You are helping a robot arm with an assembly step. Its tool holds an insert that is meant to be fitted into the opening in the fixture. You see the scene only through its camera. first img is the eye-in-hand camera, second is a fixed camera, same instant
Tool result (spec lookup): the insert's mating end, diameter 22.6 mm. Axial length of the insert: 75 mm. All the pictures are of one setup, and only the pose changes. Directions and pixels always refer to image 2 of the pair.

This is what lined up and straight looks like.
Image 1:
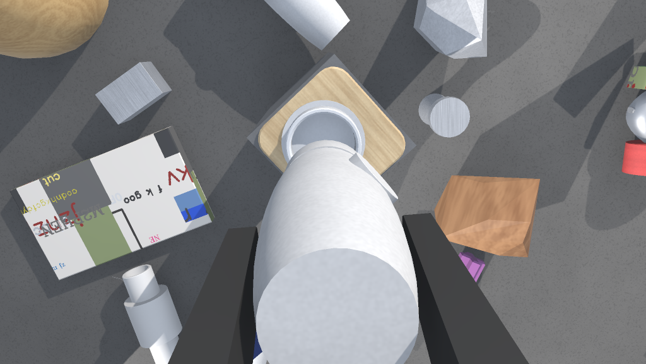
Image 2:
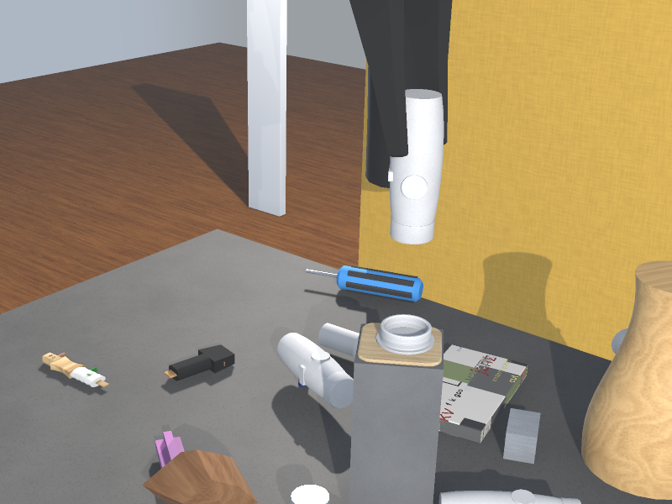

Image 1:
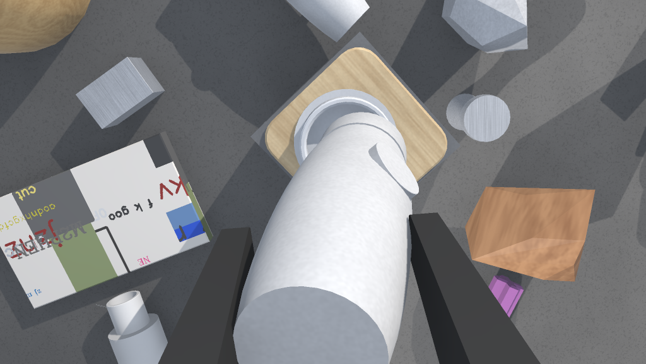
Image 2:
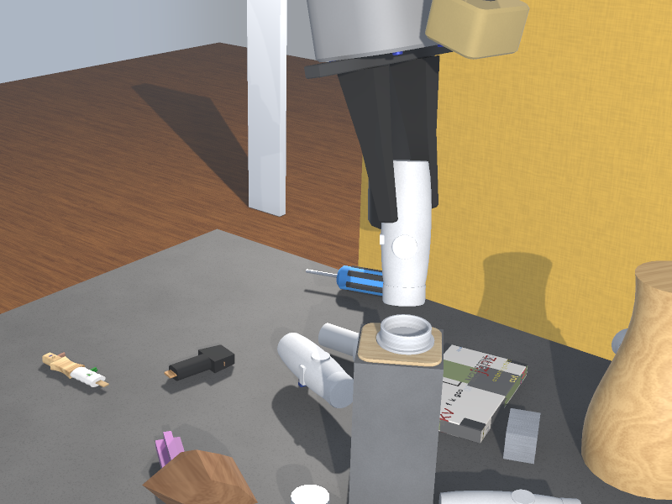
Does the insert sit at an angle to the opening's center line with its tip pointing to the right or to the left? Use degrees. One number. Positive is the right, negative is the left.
+2
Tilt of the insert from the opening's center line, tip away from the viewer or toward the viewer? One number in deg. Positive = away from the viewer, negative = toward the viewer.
-15
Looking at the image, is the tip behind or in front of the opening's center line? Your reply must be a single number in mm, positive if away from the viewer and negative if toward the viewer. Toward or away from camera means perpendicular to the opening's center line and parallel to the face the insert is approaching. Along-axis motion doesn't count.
-2.4
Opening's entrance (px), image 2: [406, 325]
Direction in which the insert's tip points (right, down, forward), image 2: [-0.02, 0.99, 0.13]
